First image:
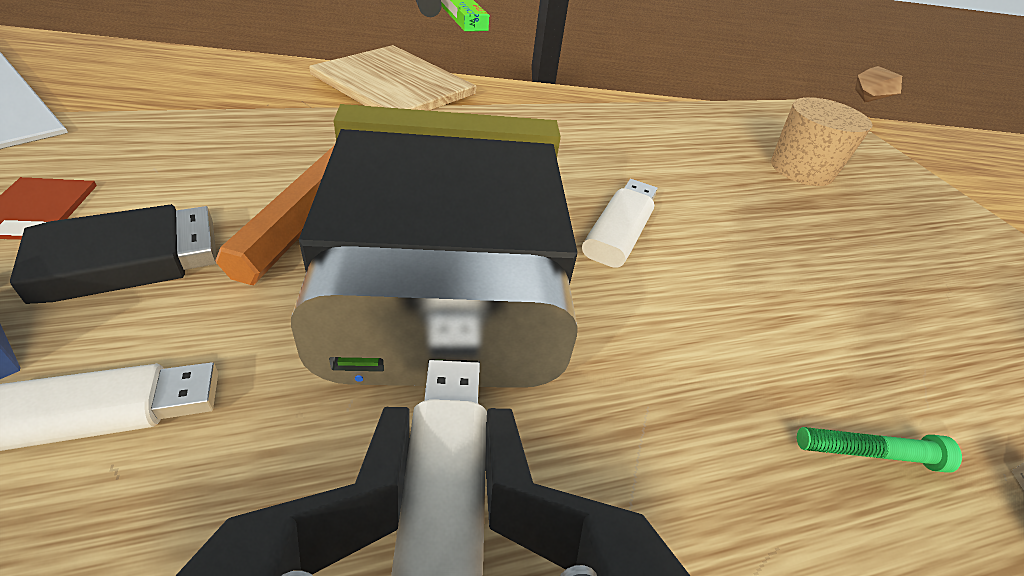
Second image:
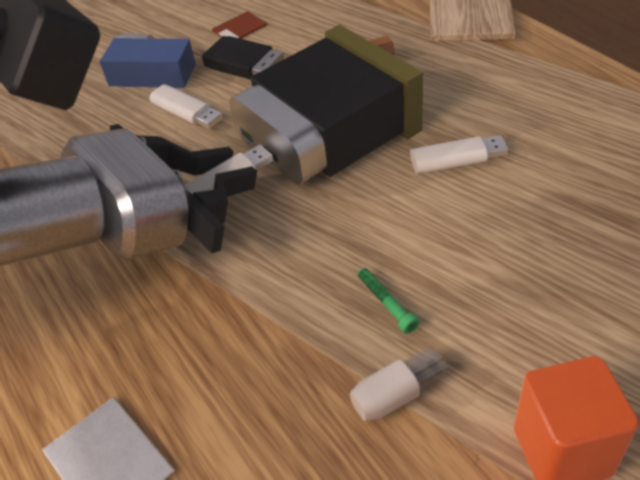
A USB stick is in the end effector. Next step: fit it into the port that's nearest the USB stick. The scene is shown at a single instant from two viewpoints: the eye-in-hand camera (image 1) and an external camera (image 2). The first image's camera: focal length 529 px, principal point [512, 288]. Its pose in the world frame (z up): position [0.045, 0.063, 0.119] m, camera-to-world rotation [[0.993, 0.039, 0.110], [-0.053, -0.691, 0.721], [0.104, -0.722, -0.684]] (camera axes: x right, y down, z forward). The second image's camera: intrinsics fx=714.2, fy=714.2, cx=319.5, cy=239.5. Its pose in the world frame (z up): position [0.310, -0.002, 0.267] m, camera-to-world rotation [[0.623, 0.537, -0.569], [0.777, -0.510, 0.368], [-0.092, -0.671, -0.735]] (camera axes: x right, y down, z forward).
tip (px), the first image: [454, 366]
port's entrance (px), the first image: [453, 366]
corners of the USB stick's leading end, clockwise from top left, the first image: [429, 359], [479, 362], [478, 372], [429, 370]
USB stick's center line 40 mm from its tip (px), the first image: [440, 541]
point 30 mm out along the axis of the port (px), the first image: [450, 482]
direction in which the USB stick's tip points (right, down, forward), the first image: [-0.01, -0.72, 0.69]
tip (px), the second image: [266, 152]
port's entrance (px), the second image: [270, 154]
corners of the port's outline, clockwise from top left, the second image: [263, 145], [277, 156], [278, 163], [264, 152]
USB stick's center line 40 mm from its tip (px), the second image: [204, 189]
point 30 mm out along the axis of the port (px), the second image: [225, 180]
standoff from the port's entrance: 0.2 cm
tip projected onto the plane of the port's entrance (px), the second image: [270, 150]
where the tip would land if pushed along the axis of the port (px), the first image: [454, 358]
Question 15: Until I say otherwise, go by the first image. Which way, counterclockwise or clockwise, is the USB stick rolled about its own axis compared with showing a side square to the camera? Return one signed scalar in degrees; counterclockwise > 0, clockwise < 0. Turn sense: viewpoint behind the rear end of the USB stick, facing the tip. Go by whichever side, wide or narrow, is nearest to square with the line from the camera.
1
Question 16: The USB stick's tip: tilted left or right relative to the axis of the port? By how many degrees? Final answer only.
right, 2 deg
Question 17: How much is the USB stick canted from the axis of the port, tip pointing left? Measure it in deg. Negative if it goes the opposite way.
-2
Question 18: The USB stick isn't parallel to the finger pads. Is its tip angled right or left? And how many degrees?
right, 2 deg
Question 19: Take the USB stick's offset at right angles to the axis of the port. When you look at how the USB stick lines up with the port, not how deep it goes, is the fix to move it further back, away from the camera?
Yes
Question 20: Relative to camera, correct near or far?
Far
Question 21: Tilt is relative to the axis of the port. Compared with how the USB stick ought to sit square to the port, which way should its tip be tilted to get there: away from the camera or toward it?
Away from the camera
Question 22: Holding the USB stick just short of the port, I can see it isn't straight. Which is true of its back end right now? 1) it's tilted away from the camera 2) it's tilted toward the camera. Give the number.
1
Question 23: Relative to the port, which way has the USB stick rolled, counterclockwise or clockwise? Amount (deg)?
0 deg
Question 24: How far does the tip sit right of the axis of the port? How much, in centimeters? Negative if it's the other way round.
0.0
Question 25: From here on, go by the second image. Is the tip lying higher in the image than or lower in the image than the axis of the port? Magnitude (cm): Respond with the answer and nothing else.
higher, 0.2 cm
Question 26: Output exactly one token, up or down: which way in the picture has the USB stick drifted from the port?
up
